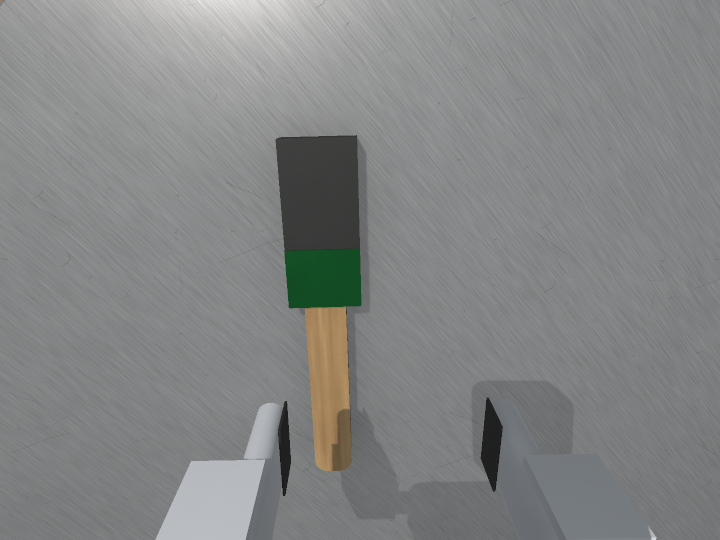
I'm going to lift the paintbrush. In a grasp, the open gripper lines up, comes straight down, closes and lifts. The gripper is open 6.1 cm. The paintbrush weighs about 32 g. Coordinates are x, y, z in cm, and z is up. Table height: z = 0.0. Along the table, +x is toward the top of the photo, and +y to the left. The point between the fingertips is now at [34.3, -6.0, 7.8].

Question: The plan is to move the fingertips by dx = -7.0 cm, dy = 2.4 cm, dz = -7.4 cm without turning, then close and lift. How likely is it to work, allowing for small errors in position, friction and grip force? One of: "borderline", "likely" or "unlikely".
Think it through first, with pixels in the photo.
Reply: Open fingertips: [267, 451] and [386, 449]
Their height above the table: 0.3 cm
Way in: clear.
The fingers overlap it by 0.9 cm from their tips.
Width at the pads: 1.7 cm
Once gripped, the pads press on it head-on.
Weight: about 32 g
Center of mass: [326, 301], 8.2 cm horizontally from the middle of where it's gripped
The pads can hold that.
Answer: likely

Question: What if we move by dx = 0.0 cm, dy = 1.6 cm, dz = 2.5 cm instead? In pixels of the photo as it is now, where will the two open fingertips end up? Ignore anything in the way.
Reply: [214, 496] and [448, 492]

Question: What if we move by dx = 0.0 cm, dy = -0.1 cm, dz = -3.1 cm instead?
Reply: [302, 377] and [463, 375]

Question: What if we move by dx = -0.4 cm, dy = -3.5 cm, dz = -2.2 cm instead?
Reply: [394, 400] and [561, 397]

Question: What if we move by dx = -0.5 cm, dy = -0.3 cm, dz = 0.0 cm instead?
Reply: [298, 444] and [490, 441]
